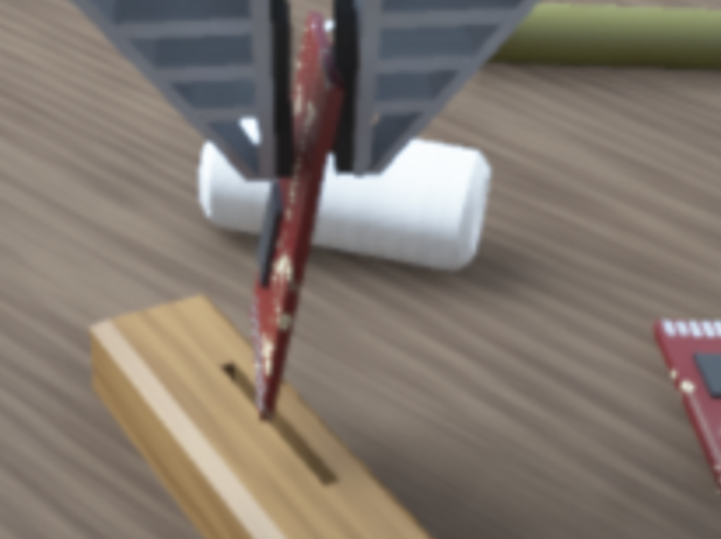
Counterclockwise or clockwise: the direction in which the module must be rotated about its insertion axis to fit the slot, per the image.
counterclockwise
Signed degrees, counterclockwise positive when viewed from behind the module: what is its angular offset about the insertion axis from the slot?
-27
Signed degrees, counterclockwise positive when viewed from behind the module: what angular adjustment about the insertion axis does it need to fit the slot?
+27
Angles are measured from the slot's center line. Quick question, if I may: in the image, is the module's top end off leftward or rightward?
It is off 8° rightward.
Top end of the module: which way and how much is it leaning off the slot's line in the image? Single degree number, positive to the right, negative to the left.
8°
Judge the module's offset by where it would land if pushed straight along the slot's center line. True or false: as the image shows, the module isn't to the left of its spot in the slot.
False
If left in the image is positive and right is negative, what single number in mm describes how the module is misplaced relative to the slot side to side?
+2.2 mm
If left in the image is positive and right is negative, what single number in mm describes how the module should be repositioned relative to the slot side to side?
-2.2 mm
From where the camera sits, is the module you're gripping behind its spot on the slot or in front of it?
Behind
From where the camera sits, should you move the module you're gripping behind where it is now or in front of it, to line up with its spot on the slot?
In front
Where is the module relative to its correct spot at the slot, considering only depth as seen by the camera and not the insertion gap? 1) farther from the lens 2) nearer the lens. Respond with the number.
1
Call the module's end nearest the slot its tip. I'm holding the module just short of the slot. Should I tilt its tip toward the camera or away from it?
Away from the camera.
